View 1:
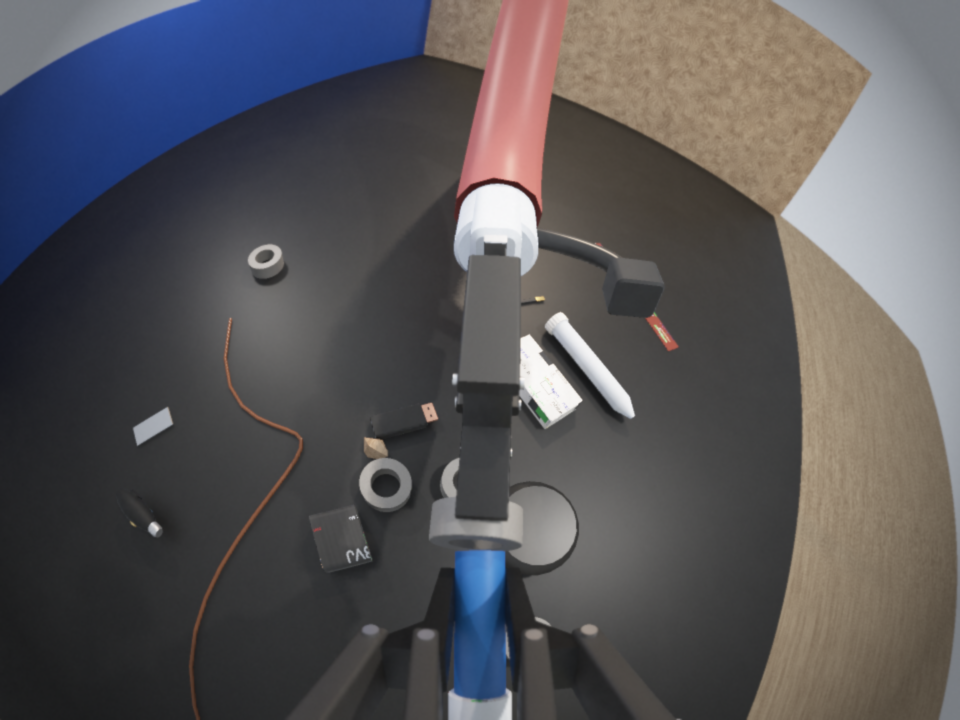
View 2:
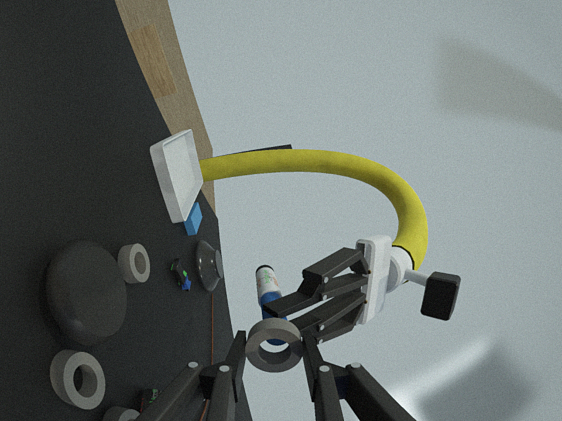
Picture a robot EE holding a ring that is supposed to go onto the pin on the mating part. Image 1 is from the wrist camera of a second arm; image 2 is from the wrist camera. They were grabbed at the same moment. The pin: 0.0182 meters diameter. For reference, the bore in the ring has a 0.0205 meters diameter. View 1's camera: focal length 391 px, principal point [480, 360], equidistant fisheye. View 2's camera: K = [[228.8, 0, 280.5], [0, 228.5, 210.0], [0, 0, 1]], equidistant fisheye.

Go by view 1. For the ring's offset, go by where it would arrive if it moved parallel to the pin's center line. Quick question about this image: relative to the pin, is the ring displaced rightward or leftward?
It's displaced leftward.
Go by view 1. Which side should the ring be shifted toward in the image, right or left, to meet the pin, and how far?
Right, 1.7 mm
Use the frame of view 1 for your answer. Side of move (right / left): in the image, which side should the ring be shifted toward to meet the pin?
Right
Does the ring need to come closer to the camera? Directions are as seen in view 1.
Yes.
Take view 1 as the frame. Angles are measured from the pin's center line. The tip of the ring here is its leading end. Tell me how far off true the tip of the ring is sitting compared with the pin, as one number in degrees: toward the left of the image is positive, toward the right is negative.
3°
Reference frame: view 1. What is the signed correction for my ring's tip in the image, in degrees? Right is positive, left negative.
3°
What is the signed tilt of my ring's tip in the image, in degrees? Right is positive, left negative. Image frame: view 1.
-3°
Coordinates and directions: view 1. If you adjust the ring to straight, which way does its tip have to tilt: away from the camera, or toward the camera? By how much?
Away from the camera, 6 degrees
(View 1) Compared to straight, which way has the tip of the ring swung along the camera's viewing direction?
Toward the camera
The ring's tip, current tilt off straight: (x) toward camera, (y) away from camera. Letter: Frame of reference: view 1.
x
